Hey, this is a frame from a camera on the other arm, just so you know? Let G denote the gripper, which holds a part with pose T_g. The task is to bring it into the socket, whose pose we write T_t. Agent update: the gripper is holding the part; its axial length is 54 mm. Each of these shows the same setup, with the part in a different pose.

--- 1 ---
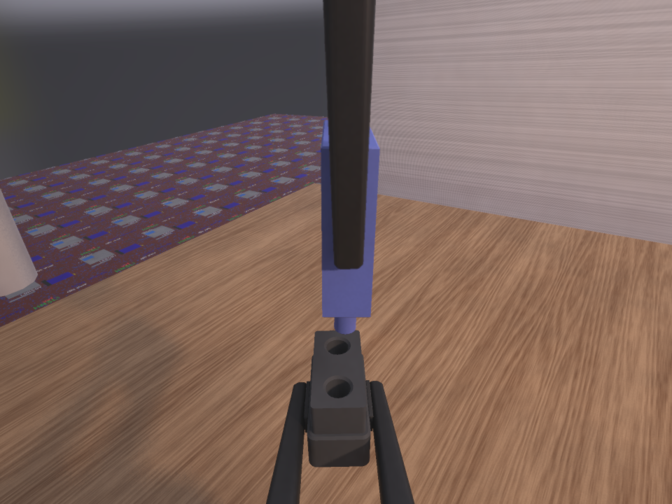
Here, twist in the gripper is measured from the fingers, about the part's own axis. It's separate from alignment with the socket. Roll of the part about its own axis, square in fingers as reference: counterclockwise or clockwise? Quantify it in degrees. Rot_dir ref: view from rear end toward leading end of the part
0°
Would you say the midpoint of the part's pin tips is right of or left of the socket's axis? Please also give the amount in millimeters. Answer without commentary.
2 mm right
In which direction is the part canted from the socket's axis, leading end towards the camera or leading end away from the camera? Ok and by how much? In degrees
1° towards
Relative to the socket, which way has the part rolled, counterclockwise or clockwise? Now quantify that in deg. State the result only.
0°
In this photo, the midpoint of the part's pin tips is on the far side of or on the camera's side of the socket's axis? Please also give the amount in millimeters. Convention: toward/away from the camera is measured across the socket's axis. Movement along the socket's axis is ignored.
6 mm to the far side
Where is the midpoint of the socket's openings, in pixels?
[337, 364]

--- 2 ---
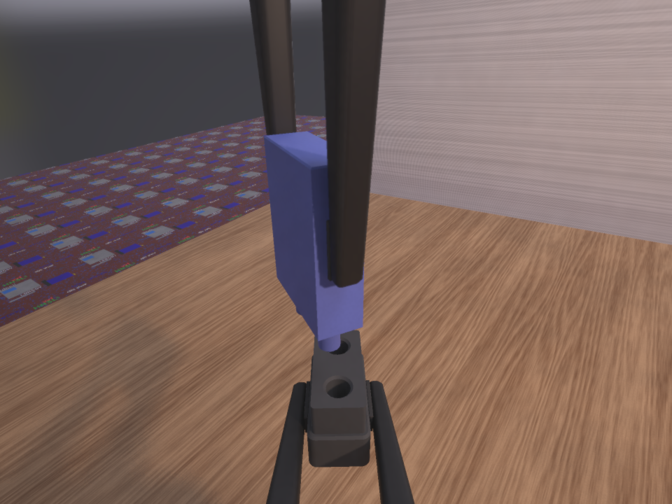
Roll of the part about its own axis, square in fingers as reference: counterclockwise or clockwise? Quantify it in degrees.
0°
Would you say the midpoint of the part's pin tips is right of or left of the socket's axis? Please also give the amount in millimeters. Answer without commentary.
6 mm left
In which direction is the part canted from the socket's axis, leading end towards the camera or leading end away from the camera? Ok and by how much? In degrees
0°
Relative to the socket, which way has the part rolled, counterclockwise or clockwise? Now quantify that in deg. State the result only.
24° counterclockwise
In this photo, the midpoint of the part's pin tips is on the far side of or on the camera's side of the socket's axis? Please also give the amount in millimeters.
1 mm to the far side
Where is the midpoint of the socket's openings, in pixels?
[337, 364]
